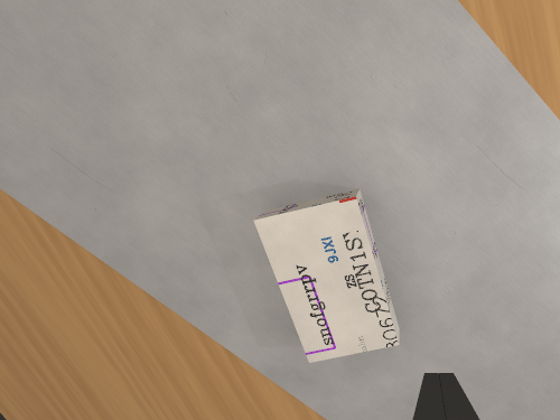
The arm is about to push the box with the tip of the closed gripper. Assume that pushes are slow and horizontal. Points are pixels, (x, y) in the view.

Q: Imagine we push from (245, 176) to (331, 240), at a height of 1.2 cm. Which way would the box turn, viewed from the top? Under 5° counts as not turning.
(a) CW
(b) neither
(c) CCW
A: a

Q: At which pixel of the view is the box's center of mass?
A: (333, 279)
